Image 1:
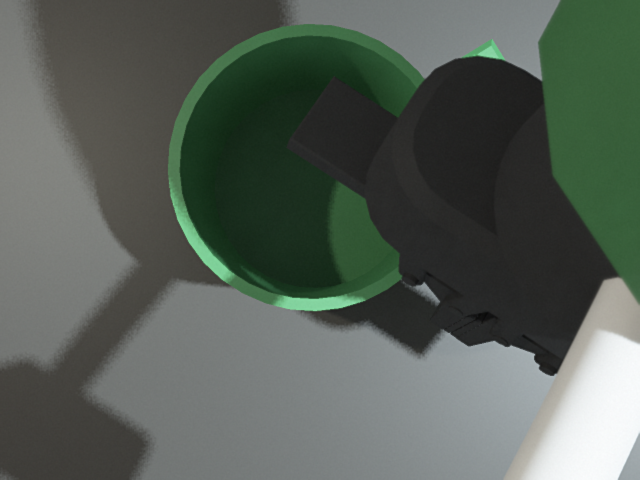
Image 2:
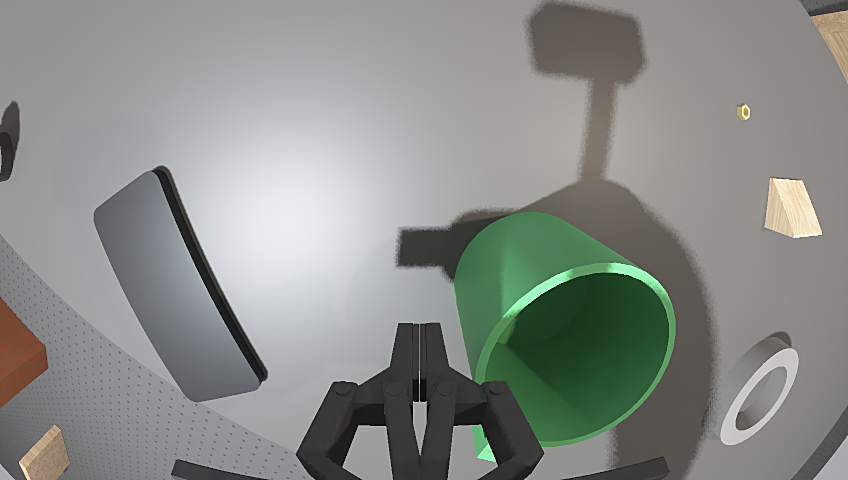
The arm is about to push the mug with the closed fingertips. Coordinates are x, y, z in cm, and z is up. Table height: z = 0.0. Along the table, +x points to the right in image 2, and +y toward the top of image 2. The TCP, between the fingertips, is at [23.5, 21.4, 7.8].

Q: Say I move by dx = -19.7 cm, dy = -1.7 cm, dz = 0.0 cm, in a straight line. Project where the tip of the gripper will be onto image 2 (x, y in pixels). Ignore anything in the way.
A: [65, 332]

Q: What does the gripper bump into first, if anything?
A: Nothing

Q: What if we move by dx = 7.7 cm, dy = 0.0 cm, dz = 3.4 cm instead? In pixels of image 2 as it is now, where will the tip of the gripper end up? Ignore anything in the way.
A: [657, 374]

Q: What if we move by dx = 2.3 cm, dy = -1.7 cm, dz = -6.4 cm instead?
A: [461, 303]
